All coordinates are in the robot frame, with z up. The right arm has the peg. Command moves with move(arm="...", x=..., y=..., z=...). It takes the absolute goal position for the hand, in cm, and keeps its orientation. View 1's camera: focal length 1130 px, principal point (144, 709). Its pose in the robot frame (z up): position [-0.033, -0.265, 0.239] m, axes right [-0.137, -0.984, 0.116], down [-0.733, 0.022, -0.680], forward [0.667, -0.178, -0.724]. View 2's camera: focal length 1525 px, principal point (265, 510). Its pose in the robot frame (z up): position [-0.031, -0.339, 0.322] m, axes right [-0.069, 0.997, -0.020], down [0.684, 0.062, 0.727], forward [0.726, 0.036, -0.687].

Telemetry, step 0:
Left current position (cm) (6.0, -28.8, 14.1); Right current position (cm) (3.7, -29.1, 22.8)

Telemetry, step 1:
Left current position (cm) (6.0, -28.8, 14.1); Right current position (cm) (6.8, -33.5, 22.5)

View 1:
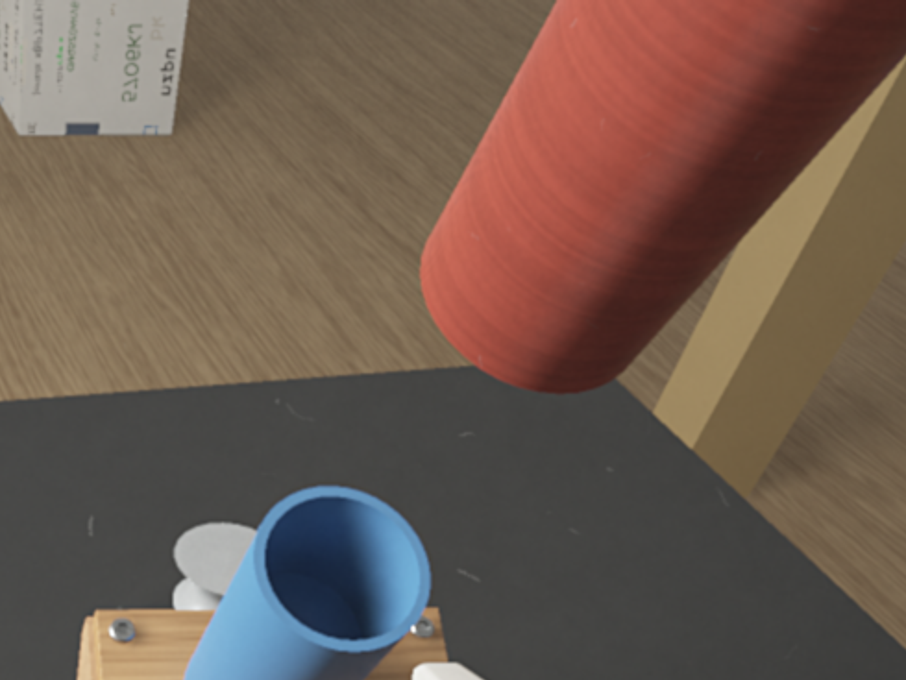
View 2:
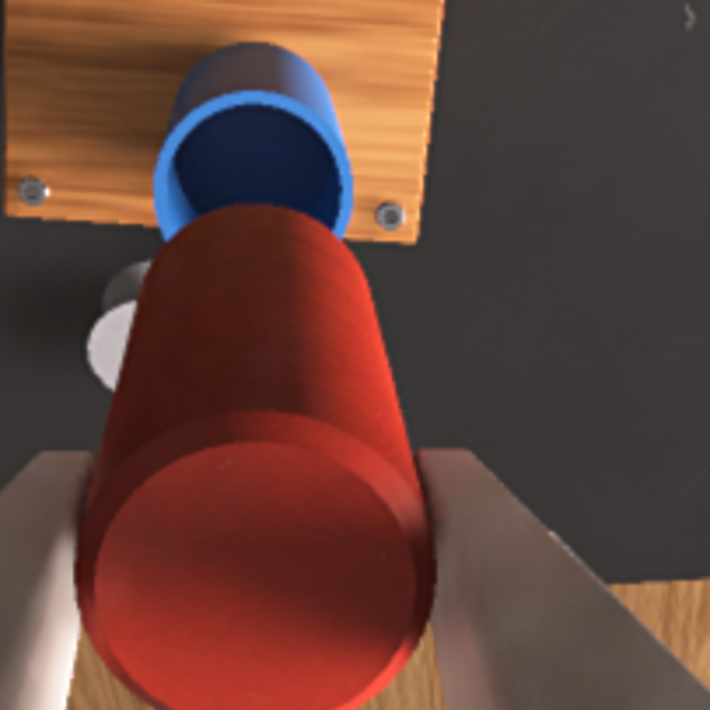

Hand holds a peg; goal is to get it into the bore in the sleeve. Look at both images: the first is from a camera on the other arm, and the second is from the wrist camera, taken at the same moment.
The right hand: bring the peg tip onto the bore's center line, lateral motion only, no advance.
move(arm="right", x=6.8, y=-33.5, z=22.5)
